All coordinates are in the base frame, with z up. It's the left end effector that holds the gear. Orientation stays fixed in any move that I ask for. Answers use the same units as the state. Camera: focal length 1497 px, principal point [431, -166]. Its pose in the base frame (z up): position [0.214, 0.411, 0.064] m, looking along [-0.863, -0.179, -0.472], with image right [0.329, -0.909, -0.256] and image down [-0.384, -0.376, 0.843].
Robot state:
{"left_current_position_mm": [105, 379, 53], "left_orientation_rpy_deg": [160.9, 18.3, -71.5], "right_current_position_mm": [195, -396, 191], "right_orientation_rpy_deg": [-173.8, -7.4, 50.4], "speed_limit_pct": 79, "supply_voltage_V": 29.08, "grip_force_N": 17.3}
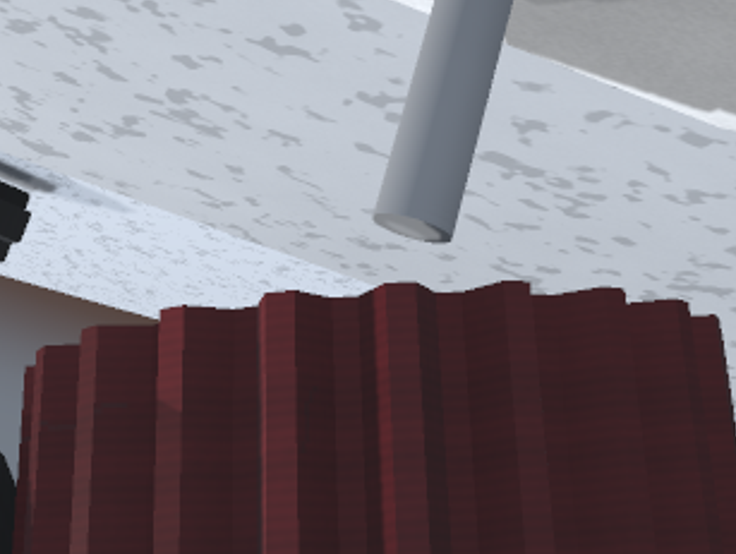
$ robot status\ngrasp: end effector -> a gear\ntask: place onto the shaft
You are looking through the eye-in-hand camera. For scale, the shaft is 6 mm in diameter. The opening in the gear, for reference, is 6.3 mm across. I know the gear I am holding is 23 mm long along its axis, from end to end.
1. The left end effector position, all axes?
[105, 379, 53]

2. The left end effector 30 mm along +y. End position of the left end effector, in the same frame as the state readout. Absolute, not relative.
[105, 409, 53]

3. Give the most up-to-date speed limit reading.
79%

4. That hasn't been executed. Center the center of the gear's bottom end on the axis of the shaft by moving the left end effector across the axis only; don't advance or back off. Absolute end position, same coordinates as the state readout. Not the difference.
[109, 380, 53]
